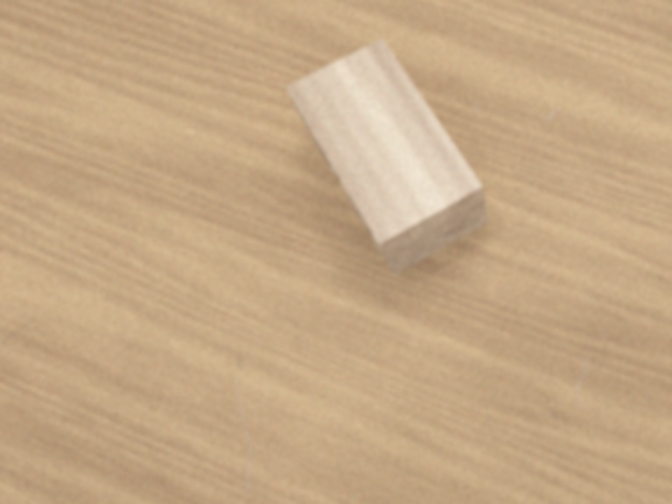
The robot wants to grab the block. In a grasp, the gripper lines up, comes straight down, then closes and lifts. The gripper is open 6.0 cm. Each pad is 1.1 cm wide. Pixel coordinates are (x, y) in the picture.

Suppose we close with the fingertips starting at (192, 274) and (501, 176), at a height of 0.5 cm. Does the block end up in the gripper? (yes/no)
yes
